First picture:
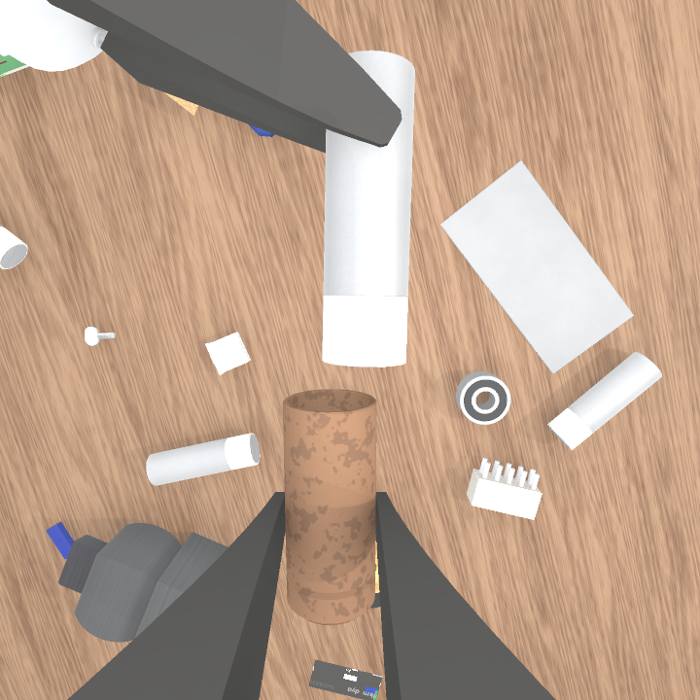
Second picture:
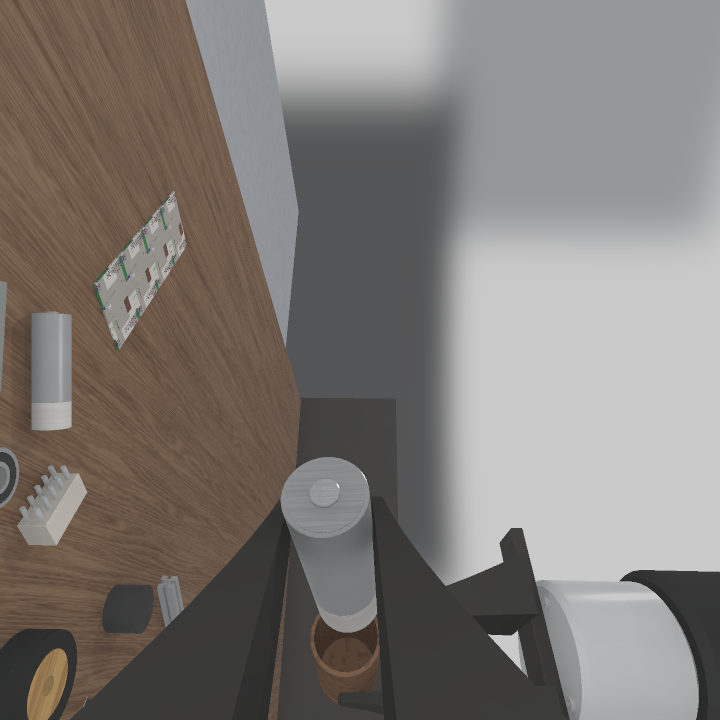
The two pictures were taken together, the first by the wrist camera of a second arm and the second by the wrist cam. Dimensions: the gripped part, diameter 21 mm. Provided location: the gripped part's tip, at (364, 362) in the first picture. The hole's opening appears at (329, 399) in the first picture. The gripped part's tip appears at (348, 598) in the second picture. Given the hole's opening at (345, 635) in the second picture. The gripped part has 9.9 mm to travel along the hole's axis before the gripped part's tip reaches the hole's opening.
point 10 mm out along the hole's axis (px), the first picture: (329, 361)
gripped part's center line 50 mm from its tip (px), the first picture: (368, 157)
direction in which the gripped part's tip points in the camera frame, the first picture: [-0.02, 1.00, 0.09]
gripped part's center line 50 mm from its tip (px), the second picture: (333, 532)
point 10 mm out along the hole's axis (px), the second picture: (345, 627)
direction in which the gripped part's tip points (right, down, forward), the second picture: [0.07, 0.69, 0.72]
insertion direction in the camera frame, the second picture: [-0.01, 0.67, 0.74]
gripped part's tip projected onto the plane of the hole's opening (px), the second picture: (349, 608)
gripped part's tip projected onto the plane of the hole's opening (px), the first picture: (363, 400)
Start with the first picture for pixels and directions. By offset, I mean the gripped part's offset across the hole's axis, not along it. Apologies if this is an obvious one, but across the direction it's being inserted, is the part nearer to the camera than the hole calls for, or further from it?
nearer
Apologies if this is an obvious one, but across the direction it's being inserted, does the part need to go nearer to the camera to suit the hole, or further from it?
further
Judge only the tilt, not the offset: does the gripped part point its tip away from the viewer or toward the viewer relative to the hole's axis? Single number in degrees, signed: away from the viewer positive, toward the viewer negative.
-4
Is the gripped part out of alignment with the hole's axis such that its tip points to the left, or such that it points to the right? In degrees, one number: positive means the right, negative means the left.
-1
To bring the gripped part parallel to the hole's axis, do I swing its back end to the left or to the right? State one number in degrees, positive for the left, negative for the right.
1
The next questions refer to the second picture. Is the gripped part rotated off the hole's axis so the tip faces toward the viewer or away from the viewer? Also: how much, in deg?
toward, 1 deg
